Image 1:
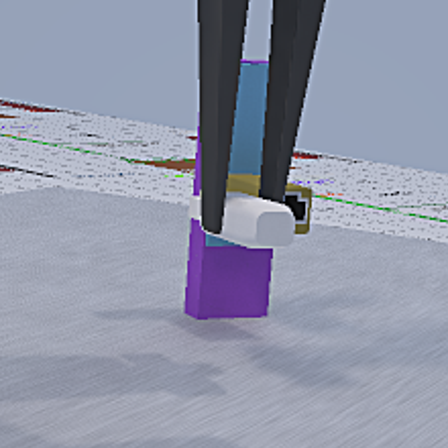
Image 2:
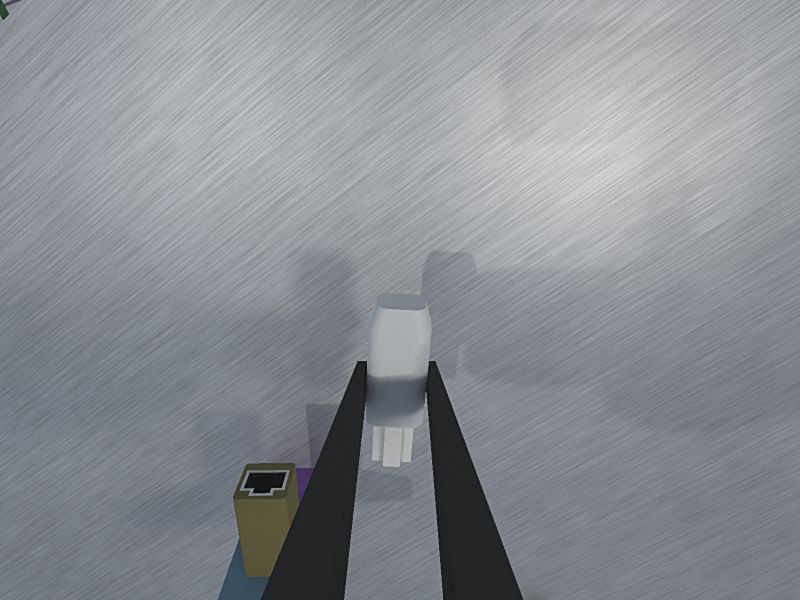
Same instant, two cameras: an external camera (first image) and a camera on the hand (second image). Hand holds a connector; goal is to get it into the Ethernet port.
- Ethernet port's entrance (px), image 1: [290, 211]
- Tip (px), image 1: [204, 207]
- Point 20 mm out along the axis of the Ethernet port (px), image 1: [320, 220]
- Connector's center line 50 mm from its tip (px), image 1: [273, 228]
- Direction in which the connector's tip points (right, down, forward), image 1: [-0.45, -0.15, 0.88]
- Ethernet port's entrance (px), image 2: [265, 480]
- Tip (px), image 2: [391, 454]
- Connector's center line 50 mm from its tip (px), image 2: [401, 306]
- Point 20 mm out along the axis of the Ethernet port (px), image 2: [258, 428]
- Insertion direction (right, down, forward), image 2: [0.00, 0.93, 0.36]
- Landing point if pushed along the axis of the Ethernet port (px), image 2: [391, 486]
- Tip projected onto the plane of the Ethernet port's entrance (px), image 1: [187, 201]

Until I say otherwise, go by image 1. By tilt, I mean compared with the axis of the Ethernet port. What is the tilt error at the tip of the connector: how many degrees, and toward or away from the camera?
3.8° away from the camera

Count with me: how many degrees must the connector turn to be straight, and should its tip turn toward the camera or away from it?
3.8 degrees, toward the camera.

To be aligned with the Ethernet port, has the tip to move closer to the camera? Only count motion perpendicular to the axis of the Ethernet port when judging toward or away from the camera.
No

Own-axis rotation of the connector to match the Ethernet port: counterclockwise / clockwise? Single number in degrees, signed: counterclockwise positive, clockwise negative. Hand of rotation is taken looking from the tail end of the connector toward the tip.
1.0

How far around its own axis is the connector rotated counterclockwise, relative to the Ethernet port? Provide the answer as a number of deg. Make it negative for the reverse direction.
-1.0
